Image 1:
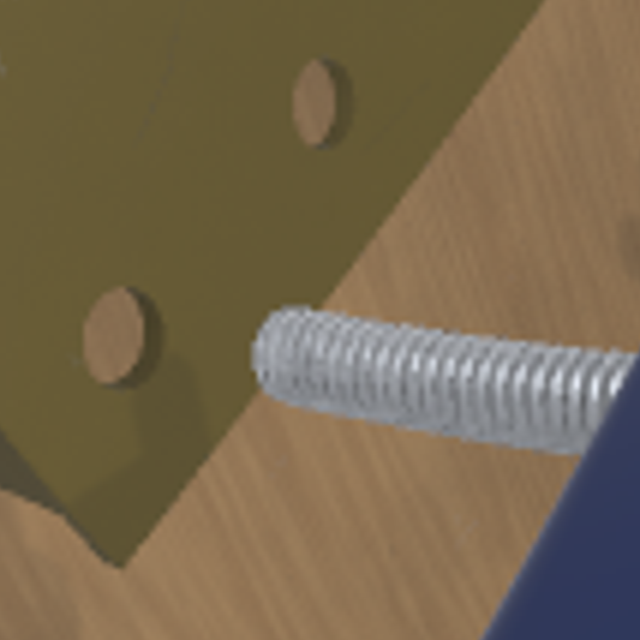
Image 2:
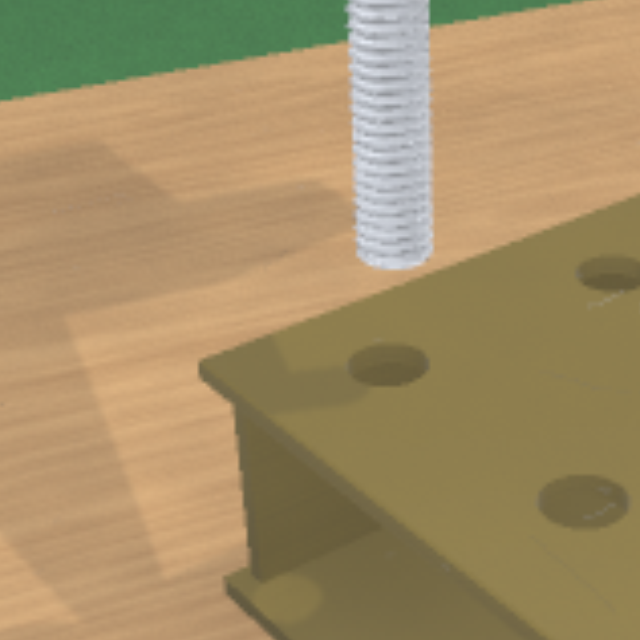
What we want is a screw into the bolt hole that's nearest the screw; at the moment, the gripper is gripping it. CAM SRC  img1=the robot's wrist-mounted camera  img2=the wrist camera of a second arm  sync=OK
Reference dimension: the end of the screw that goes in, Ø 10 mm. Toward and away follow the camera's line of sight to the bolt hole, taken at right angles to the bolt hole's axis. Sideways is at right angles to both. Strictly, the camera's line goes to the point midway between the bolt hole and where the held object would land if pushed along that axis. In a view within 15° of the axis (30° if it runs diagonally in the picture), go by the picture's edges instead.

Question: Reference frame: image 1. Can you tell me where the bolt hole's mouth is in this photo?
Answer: (124, 339)
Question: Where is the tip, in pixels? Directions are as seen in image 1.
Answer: (286, 354)
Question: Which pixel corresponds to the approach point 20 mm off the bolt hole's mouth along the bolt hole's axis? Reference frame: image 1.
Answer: (269, 379)
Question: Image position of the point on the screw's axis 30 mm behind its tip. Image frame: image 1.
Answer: (556, 399)
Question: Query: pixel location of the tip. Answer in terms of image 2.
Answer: (394, 253)
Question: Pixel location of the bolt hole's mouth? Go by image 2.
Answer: (388, 364)
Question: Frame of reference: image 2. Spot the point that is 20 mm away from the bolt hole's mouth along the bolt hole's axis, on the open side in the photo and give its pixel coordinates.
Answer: (381, 233)
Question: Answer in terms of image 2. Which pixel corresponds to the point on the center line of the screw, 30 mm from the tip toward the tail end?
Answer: (388, 29)
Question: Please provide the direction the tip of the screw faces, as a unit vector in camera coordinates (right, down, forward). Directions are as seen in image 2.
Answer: [-0.01, 0.85, 0.53]
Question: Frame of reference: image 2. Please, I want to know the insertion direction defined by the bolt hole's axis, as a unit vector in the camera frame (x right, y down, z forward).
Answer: [0.01, 0.85, 0.53]
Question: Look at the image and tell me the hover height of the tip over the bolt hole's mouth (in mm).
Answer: 19.0 mm
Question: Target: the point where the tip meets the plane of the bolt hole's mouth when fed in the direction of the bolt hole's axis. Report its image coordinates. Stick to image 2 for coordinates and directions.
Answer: (400, 378)
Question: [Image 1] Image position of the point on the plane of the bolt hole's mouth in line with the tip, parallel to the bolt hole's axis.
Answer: (149, 319)
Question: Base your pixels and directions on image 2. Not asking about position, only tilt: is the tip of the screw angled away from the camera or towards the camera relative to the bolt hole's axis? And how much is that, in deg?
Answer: 0.0 deg
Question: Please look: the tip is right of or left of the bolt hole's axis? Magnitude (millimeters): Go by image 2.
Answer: right, 1.6 mm
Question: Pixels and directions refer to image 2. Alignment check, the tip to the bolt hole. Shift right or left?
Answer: left
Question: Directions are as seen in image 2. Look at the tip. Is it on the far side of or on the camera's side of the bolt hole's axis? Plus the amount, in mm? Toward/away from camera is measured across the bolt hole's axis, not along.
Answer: camera's side, 3.7 mm
